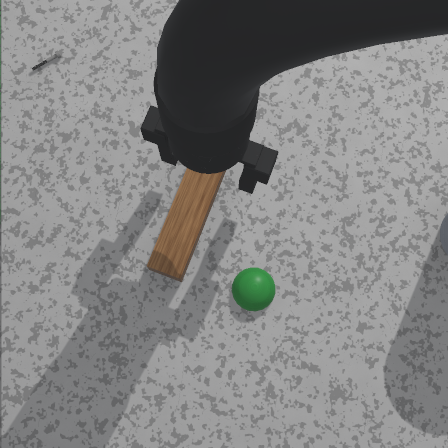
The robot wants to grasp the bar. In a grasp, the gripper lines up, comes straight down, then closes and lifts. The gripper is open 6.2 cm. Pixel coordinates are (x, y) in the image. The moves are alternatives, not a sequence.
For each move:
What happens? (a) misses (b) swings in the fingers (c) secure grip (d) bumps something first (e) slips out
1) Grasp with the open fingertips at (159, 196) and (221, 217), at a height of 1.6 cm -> c
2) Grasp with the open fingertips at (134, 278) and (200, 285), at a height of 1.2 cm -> e
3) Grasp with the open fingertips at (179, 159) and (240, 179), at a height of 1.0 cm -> c
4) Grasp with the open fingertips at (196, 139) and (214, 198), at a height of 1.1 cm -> d
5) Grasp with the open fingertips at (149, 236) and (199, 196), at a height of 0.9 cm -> d
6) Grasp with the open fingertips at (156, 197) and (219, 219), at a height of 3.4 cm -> a
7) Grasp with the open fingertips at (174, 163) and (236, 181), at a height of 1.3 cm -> c
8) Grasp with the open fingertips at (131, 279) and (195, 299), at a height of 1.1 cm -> a
